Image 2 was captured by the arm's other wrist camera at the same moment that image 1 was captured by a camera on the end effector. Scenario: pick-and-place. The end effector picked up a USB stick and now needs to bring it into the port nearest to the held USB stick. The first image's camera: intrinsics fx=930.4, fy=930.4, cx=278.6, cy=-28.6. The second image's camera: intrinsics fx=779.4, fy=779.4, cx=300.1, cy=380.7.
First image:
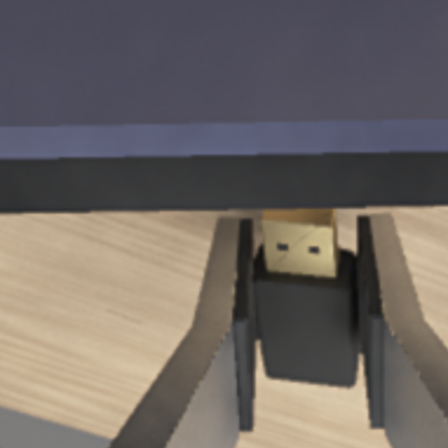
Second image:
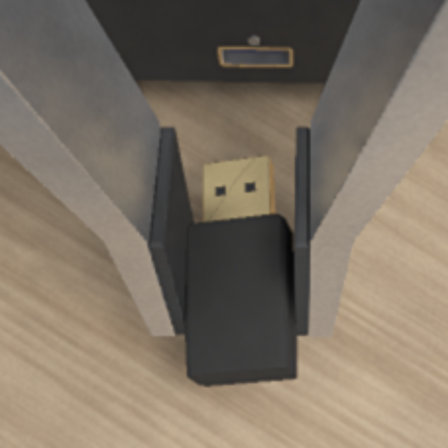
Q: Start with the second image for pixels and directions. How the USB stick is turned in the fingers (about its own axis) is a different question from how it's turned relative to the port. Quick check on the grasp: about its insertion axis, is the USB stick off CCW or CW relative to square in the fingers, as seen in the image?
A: CCW
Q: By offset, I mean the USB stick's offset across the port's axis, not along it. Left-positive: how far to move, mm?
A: -2.4 mm
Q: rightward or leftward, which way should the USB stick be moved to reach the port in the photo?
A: rightward
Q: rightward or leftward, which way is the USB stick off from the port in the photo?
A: leftward
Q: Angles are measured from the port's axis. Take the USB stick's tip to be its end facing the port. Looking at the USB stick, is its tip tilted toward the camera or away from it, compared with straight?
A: away
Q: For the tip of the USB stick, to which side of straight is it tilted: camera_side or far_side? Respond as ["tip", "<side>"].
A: ["tip", "far_side"]
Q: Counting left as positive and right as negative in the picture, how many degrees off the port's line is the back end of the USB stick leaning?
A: -3°
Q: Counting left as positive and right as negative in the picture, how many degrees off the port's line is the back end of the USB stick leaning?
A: -3°
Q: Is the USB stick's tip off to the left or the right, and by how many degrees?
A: The left, 3°
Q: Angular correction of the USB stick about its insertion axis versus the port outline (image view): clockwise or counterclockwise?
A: clockwise
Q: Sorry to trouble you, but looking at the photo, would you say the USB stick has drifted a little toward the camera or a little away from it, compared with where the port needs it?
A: toward
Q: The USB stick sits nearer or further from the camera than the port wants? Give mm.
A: Nearer, 1.2 mm.
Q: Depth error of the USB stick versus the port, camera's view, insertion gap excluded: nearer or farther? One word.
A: nearer
